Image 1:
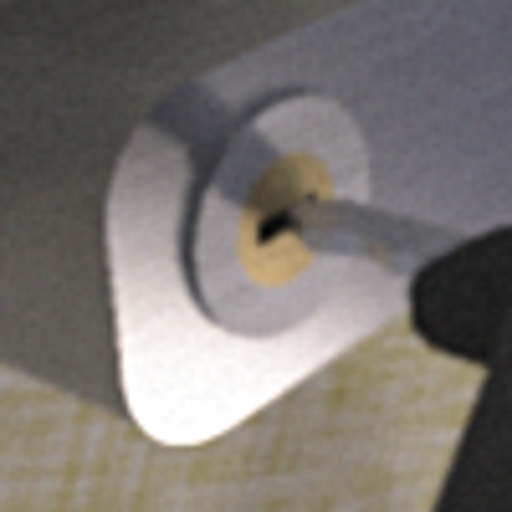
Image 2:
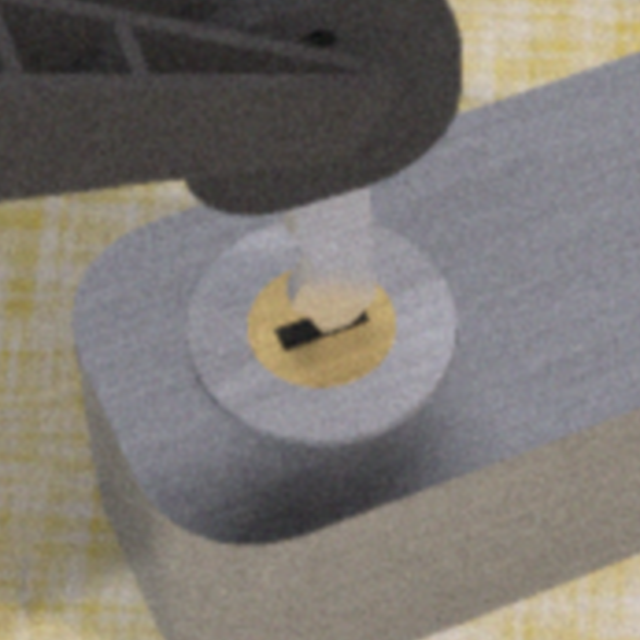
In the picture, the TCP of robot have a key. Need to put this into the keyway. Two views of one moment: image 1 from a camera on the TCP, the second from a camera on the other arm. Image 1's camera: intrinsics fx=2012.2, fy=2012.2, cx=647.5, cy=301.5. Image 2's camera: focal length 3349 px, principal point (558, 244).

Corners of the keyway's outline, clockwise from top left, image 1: (255, 223), (315, 190), (317, 215), (257, 249)
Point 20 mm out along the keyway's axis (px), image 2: (315, 203)
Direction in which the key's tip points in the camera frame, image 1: [-0.84, -0.25, 0.49]
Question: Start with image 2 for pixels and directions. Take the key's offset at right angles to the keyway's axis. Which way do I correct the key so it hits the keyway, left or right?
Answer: left
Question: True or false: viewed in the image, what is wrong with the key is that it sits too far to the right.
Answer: True
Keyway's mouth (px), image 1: (286, 219)
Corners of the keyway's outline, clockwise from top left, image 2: (272, 329), (358, 298), (370, 321), (284, 352)
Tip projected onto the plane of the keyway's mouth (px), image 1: (294, 214)
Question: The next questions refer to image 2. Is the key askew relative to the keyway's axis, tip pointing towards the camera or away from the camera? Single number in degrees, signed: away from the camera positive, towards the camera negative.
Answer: -3
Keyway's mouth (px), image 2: (321, 325)
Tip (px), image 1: (295, 215)
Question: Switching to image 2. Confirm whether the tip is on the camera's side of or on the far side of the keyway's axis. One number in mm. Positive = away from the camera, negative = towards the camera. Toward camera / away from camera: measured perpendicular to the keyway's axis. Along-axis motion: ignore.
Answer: 0.4
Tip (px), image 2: (332, 319)
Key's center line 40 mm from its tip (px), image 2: (311, 45)
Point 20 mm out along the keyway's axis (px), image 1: (440, 276)
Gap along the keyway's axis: 0.2 mm
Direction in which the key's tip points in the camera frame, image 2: [-0.01, 0.62, 0.79]
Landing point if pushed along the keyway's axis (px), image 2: (332, 321)
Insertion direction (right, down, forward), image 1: [-0.83, -0.30, 0.47]
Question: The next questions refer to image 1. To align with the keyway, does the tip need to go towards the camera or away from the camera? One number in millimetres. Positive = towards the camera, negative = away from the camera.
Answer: 0.8
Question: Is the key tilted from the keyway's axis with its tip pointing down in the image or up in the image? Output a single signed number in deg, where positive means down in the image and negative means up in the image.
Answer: 2
